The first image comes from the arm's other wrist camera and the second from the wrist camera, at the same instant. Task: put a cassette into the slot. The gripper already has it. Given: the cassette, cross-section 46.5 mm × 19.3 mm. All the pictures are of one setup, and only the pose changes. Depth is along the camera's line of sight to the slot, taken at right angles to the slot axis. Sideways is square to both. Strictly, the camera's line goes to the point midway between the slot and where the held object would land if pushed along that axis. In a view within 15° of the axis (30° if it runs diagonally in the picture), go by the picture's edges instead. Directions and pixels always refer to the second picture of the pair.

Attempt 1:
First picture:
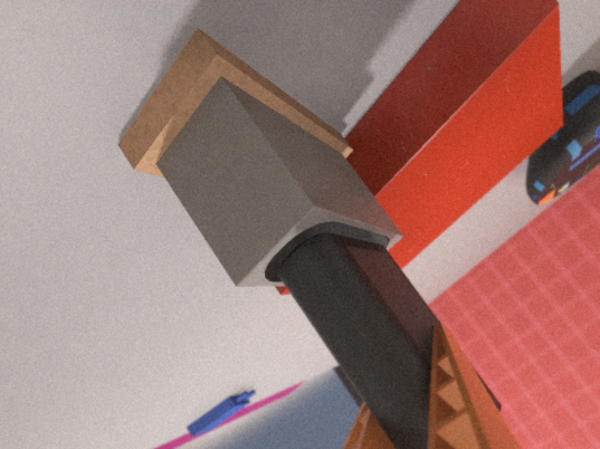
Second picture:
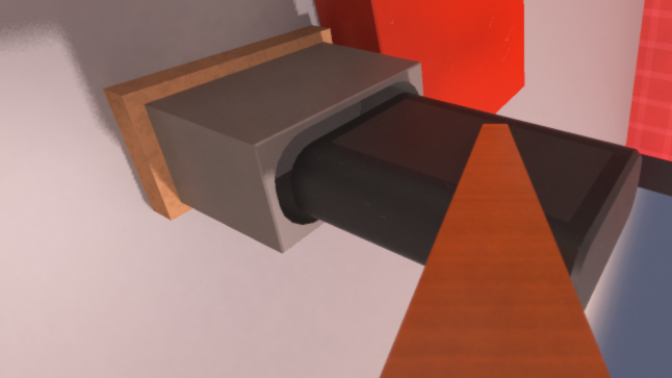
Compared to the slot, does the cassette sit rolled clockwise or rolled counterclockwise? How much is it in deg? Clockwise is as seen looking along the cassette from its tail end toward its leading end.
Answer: 0°

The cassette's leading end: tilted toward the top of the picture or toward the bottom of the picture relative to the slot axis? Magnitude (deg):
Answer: 0°

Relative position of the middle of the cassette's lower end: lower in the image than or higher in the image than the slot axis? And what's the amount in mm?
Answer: 0.0 mm

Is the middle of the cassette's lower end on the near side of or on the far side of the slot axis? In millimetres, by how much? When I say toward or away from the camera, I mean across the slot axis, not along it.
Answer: 0.0 mm

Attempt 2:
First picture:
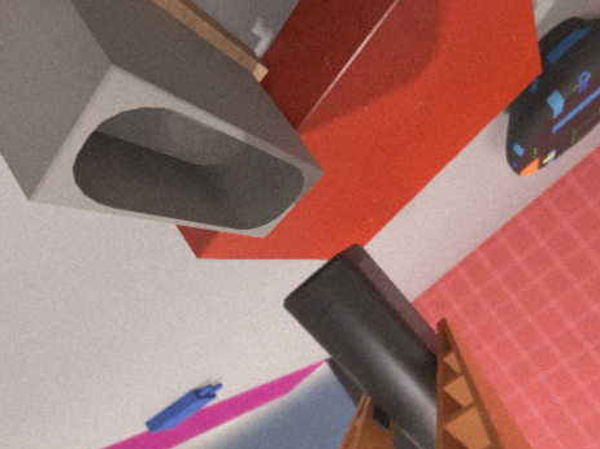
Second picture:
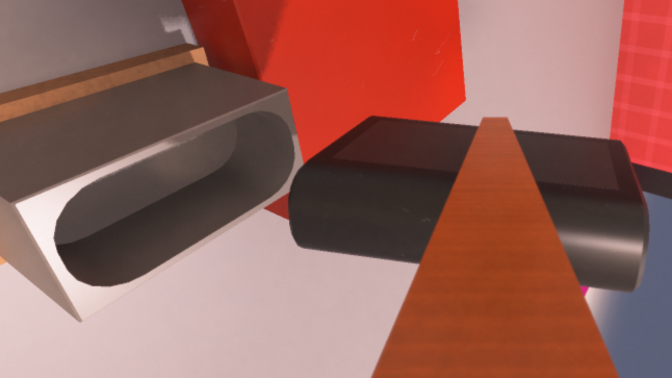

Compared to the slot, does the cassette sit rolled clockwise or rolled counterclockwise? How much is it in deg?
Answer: 11° clockwise

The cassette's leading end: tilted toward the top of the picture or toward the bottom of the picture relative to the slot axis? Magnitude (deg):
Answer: 14° down

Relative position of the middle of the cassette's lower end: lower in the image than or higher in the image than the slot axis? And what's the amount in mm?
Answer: 15.7 mm higher

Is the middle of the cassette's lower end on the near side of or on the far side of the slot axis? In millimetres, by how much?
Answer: 12.3 mm to the far side

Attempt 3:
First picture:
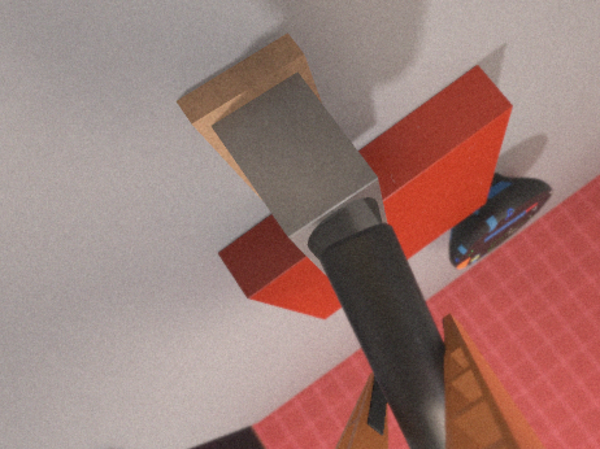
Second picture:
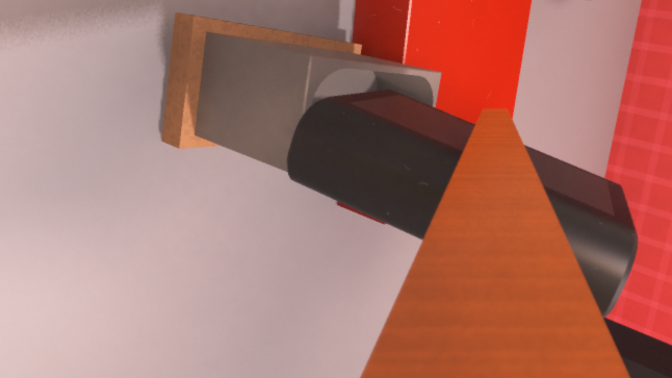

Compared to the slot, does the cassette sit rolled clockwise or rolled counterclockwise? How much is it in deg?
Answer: 0°

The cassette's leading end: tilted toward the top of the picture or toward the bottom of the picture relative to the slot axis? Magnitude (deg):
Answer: 7° up

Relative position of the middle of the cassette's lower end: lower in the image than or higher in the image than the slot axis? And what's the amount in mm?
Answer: 5.8 mm lower

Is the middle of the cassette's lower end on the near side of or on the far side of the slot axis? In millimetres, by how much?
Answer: 22.7 mm to the near side
